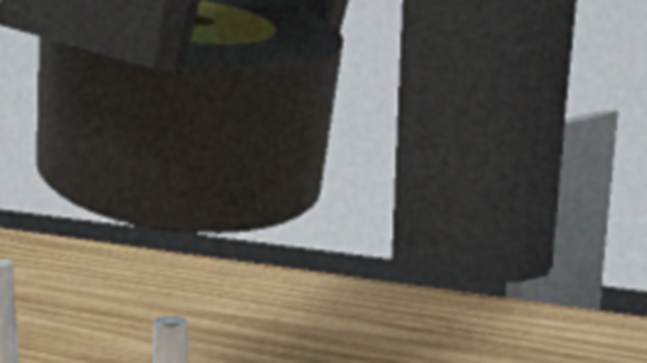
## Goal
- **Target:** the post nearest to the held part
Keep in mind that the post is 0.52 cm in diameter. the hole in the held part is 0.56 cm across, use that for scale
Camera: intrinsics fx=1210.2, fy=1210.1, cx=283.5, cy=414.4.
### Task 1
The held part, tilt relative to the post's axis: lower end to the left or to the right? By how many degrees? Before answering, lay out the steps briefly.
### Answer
Lower end at [180, 177]
10 mm back along its center line: [186, 107]
If it were straight, that would be at [178, 103]
The difference has a component of 7.3 px to the right
At about 7.42 px/mm, that's 7.3 / 7.42 = 1.0 mm
Its back end leans asin(1.0 / 10) = 6° that way, so its lower end points to the left
Answer: left, 6°
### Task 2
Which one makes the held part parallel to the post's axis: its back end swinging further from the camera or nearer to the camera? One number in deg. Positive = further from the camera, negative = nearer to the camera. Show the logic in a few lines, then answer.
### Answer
If it were straight, the held part would be seen about 82° from end-on
It's seen about 69° from end-on
Its back end leans 82 - 69 = 13° nearer to the camera, so its lower end points further from the camera
Answer: 13
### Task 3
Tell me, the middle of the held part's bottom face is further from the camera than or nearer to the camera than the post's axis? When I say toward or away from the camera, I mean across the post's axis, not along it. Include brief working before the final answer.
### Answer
Lower end at [180, 177], post at [170, 319]
Gap along the axis ≈ 20.9 mm
Pushed straight on, it lands at [183, 324]
Its miss has a component of 4.4 px nearer to the camera
Scale that way ≈ 1.73 px/mm
Offset = 4.4 / 1.73 = 2.5 mm
Answer: nearer
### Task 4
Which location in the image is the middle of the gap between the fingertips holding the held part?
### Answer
[180, 68]
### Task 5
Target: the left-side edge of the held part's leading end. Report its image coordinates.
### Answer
[36, 164]
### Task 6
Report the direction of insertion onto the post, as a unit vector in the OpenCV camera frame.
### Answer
[-0.01, 0.95, 0.32]
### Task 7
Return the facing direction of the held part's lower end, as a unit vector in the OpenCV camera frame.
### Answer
[-0.13, 0.84, 0.52]
